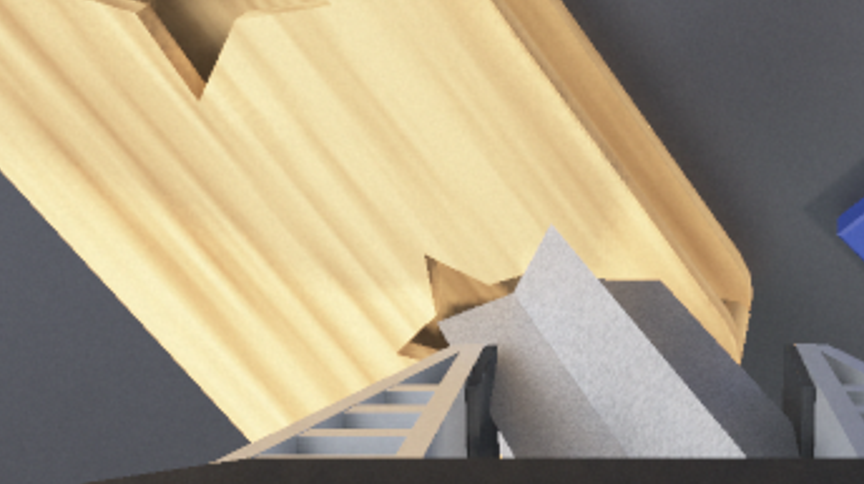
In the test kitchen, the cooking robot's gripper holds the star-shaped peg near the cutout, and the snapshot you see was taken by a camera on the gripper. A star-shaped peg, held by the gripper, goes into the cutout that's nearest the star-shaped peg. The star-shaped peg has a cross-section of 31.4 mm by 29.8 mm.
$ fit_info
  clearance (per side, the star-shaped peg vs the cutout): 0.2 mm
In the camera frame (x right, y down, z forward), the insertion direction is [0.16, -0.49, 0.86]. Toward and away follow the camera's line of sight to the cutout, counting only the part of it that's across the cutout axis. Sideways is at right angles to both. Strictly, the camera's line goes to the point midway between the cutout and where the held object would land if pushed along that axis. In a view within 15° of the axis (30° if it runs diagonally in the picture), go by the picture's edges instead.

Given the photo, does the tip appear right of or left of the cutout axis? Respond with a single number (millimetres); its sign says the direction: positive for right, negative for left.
7.9
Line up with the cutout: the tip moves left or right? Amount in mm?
7.9 mm left
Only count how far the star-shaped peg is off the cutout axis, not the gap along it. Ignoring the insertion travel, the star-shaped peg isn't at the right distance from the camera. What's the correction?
Move it farther from the camera.
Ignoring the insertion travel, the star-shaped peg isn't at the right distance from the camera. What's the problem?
It's too close to the camera.
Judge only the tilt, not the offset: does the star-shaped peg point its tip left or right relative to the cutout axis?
left
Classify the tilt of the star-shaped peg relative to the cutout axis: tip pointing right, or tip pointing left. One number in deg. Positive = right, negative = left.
-29.6
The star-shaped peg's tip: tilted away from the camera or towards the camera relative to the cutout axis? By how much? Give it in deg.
14.9° away
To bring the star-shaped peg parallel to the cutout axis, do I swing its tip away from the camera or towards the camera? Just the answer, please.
towards
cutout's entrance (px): [490, 336]
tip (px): [553, 333]
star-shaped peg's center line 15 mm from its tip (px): [594, 390]
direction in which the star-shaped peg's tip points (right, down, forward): [-0.40, -0.45, 0.80]
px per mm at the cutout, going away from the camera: 5.2
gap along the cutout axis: 22.5 mm
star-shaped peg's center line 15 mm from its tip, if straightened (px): [526, 396]
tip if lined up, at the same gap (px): [449, 418]
